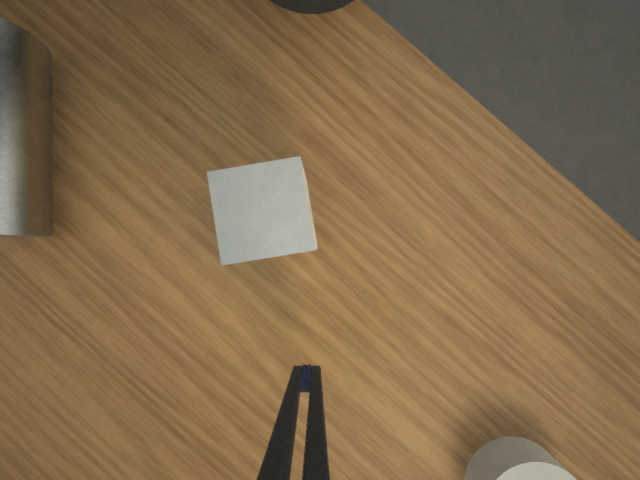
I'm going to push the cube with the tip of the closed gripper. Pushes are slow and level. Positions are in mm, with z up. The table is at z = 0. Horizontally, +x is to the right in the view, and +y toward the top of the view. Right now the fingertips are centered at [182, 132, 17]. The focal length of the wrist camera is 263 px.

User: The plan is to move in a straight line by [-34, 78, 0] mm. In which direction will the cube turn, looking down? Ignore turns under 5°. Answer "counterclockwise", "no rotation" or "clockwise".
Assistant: clockwise

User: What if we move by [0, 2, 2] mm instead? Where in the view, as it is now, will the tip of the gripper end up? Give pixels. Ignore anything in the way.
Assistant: [306, 366]
